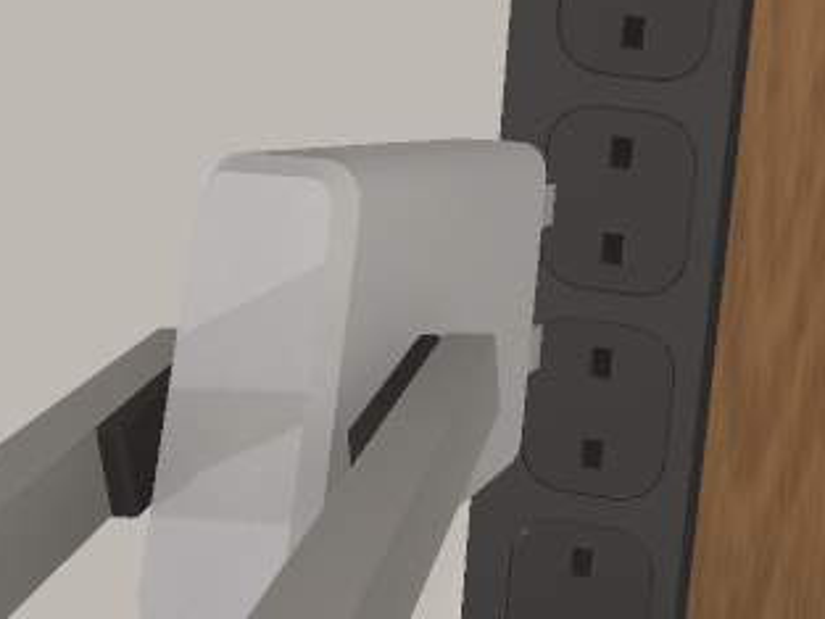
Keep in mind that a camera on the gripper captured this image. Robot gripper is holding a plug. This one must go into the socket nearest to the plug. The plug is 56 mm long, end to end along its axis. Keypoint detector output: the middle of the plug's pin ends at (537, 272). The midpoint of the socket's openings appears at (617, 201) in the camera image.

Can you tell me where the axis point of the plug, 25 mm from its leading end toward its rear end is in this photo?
(442, 312)
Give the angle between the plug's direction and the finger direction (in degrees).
22 degrees
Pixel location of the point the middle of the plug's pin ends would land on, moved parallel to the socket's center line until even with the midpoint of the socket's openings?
(619, 182)
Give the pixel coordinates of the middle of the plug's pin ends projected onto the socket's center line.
(534, 298)
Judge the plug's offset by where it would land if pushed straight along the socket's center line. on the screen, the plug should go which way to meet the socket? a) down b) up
a
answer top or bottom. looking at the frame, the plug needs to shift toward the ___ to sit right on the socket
bottom
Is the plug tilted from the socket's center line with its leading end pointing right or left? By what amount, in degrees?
right, 6 degrees
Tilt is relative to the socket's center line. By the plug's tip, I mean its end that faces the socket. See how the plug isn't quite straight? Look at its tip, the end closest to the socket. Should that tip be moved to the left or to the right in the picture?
Left
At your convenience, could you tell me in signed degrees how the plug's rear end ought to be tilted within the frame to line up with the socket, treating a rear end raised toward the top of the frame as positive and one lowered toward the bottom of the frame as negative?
-13°
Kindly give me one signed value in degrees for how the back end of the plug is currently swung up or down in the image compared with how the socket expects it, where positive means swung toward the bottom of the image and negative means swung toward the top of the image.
-13°
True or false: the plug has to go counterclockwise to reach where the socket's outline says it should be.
False.
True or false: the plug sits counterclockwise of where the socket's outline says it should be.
True.
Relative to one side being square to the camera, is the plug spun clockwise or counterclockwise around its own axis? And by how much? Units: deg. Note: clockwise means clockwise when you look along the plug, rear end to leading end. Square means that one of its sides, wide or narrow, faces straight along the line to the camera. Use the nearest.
clockwise, 26 degrees
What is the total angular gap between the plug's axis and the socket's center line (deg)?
14 degrees
